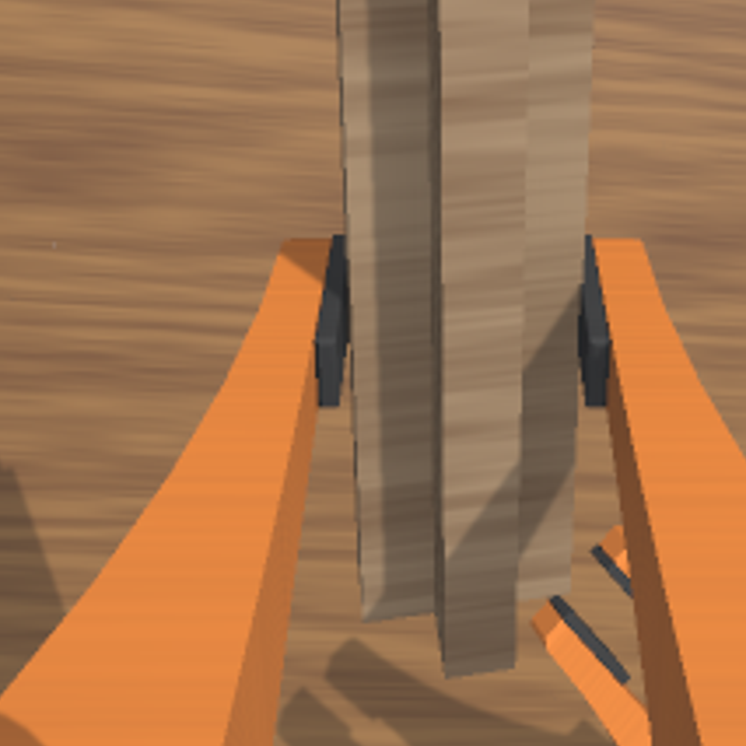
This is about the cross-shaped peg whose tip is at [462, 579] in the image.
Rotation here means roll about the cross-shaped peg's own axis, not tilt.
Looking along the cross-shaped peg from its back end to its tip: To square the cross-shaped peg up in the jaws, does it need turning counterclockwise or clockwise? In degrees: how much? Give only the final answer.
Clockwise, 9°
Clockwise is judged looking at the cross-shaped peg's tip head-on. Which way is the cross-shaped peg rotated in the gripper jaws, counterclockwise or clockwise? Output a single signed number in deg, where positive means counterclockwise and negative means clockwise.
-9
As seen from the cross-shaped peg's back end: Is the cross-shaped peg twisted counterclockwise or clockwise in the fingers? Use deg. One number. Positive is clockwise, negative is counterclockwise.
-9
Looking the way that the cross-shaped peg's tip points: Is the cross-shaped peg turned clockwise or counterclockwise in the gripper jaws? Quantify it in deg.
Counterclockwise, 9°
